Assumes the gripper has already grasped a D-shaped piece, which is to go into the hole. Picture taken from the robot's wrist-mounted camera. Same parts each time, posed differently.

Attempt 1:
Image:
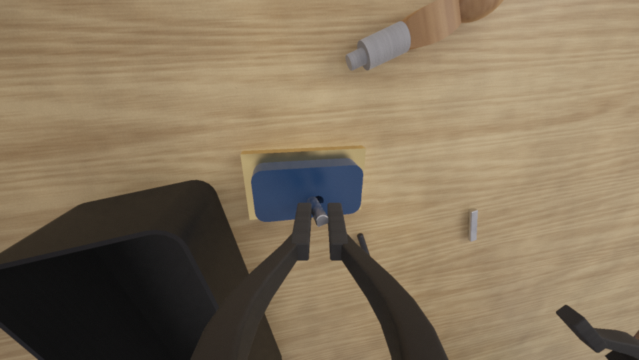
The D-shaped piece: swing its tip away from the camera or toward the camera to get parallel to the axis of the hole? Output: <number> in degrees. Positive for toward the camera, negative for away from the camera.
10.8
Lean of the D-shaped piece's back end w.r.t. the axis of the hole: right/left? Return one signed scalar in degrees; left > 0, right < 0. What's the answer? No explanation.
-3.5
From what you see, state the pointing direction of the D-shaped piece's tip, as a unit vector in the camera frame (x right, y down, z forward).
[-0.18, -0.20, 0.96]

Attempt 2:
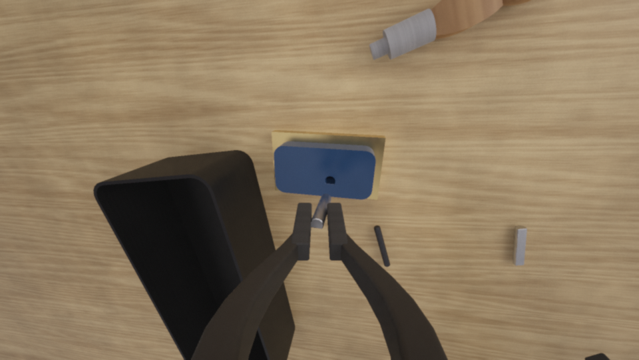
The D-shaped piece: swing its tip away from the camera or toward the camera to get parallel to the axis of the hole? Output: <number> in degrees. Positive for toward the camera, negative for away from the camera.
4.5
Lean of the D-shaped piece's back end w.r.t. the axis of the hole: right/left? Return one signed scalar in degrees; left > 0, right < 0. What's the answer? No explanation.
1.4
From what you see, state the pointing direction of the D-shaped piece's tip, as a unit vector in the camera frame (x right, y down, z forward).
[0.16, -0.30, 0.94]

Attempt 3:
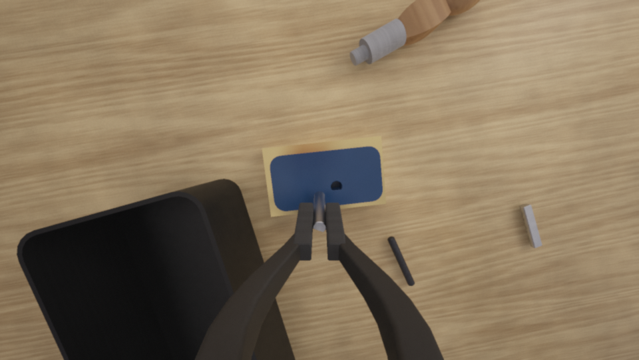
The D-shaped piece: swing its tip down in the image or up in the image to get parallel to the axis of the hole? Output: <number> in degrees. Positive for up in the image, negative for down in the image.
-16.5
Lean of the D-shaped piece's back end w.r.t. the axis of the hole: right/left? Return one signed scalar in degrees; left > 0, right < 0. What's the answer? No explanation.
2.3
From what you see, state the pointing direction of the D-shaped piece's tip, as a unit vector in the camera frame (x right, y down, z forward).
[0.00, -0.39, 0.92]
